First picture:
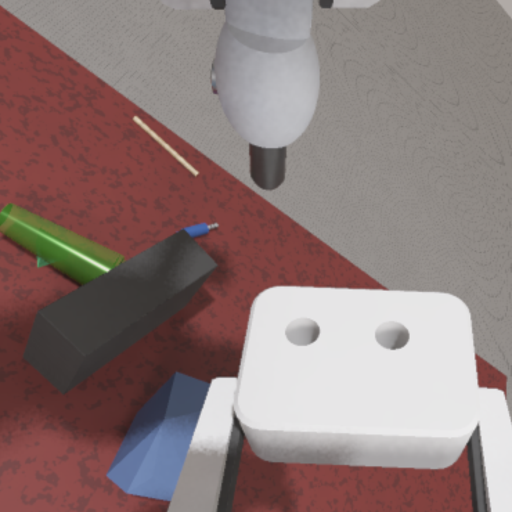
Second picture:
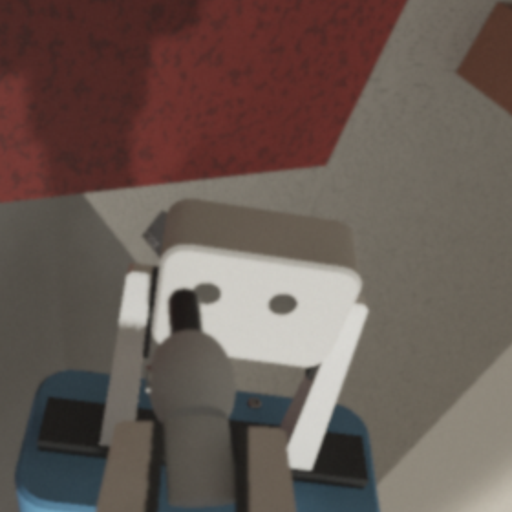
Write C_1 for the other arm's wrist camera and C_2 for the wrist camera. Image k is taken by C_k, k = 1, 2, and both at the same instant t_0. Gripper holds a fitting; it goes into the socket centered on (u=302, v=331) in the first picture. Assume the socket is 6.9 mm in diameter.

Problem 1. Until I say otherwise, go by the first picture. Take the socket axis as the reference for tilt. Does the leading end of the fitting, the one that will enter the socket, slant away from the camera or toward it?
away

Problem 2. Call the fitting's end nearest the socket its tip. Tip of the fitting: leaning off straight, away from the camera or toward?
Away

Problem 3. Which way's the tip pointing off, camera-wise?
Away from the camera.

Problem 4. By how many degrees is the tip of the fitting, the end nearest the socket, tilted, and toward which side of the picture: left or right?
7° to the left

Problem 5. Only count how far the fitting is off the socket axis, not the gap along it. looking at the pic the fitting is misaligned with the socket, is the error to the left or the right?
to the left

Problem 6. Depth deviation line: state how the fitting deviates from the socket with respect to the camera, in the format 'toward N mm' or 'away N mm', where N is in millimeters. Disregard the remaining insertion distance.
away 19.0 mm

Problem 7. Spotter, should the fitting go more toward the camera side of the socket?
Yes
